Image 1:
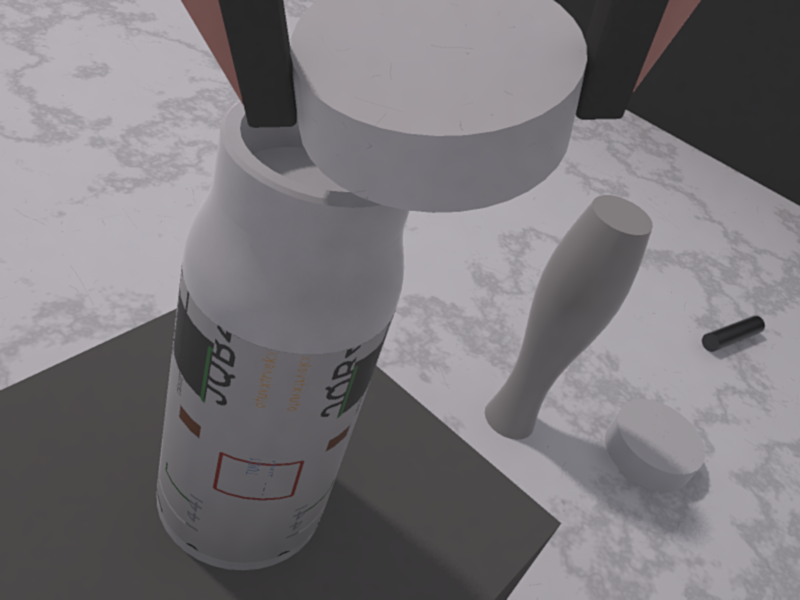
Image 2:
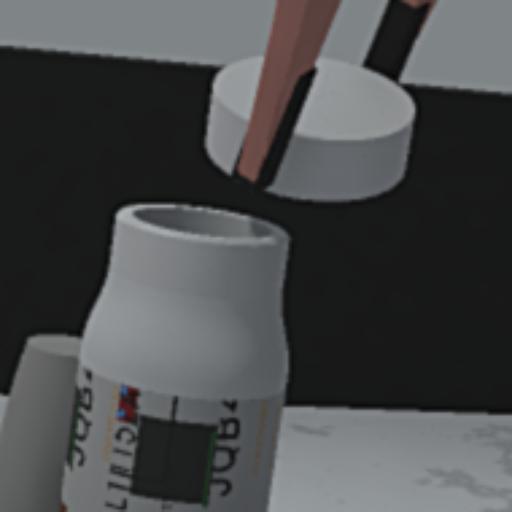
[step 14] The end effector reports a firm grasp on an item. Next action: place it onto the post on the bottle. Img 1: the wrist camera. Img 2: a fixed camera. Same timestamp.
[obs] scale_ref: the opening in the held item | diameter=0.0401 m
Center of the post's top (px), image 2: (203, 222)
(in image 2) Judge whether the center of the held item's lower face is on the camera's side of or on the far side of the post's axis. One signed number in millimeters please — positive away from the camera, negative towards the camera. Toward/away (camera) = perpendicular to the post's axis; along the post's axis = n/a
6.6
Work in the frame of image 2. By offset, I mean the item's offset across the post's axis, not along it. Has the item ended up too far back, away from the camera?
Yes
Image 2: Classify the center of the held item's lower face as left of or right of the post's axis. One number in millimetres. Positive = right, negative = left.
20.4
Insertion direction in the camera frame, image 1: [-0.26, 0.72, 0.64]
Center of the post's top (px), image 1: (324, 141)
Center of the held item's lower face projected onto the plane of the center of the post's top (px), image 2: (294, 230)
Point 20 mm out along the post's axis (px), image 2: (215, 134)
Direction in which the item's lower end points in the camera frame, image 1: [-0.01, 0.64, 0.77]
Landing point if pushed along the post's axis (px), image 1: (407, 202)
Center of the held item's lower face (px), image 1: (434, 119)
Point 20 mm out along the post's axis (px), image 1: (347, 43)
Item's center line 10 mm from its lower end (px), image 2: (311, 114)
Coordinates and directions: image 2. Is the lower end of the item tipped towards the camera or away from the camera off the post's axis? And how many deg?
Away, 17°
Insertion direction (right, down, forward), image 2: [-0.13, 0.98, 0.16]
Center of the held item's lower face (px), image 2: (305, 155)
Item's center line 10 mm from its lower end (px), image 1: (437, 67)
